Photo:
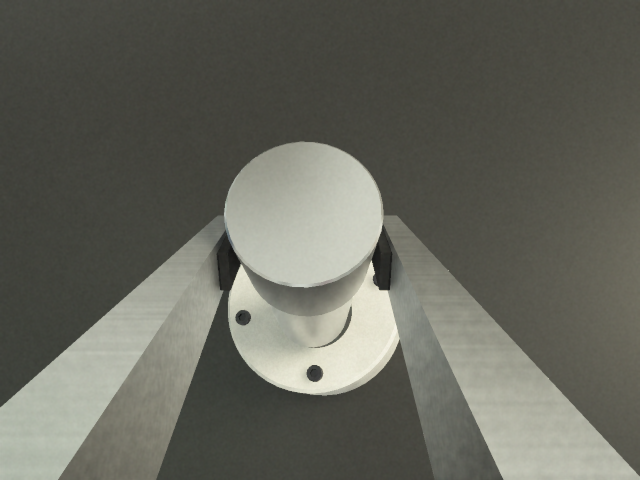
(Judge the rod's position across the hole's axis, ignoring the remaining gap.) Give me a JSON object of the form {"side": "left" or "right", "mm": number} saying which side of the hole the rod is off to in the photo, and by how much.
{"side": "left", "mm": 0.9}

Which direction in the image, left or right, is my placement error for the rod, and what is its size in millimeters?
Left, 0.9 mm

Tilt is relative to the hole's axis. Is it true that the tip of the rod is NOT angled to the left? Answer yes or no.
no

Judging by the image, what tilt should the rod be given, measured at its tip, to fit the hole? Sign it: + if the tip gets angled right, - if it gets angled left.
11°

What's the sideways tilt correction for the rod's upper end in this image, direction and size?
Left, 11°

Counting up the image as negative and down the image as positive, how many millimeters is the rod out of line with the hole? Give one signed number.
+1.4 mm
